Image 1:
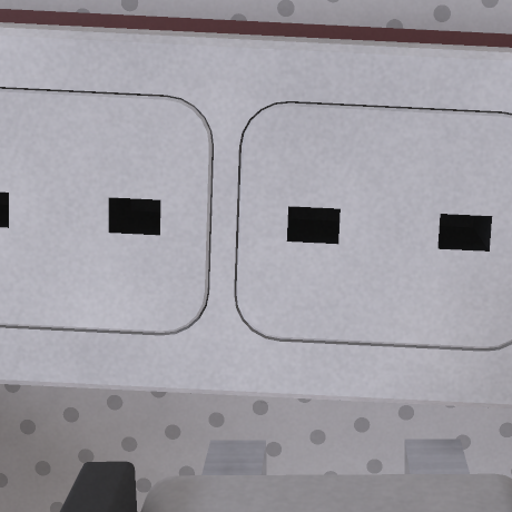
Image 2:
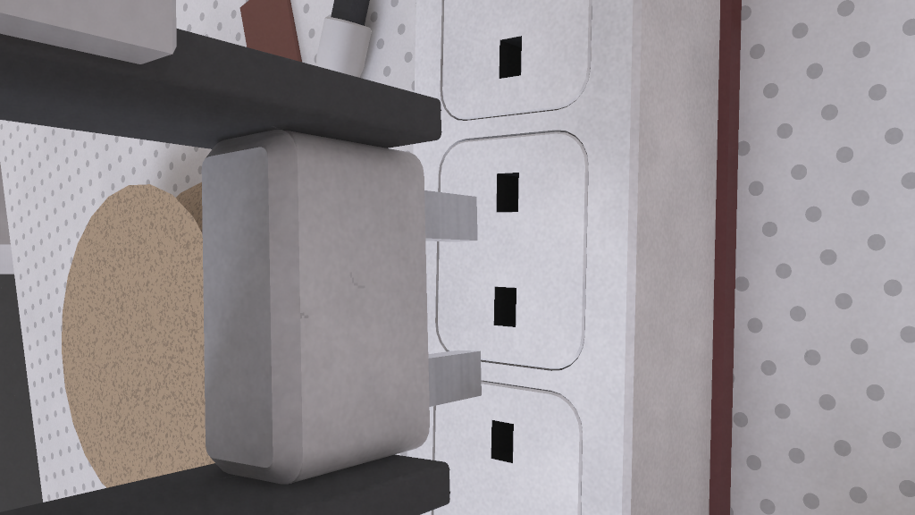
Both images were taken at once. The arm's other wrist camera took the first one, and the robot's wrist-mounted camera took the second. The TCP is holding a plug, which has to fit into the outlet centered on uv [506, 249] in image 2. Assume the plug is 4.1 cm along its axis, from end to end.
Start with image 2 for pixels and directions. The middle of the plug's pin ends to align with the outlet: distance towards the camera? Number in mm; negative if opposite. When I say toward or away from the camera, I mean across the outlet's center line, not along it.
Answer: -19

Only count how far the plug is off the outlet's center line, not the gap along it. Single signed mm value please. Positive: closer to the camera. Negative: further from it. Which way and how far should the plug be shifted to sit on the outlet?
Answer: -19

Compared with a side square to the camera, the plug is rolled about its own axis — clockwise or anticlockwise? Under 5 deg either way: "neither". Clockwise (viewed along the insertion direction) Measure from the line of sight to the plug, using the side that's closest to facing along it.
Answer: neither

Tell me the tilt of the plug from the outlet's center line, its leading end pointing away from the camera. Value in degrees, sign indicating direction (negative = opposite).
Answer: +3

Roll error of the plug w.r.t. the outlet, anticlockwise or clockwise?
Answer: anticlockwise

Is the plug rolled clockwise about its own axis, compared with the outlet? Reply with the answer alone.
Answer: no

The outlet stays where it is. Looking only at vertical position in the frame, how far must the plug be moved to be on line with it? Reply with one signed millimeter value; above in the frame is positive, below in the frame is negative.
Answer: +8 mm
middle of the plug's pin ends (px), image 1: (335, 453)
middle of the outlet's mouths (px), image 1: (389, 228)
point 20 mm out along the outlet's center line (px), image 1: (398, 261)
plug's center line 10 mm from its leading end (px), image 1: (335, 498)
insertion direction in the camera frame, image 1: [0.01, -0.17, 0.99]
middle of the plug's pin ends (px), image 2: (469, 295)
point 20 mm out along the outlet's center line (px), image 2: (438, 247)
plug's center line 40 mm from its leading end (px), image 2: (243, 306)
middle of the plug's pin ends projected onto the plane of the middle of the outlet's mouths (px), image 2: (592, 290)
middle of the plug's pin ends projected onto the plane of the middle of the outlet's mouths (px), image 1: (334, 353)
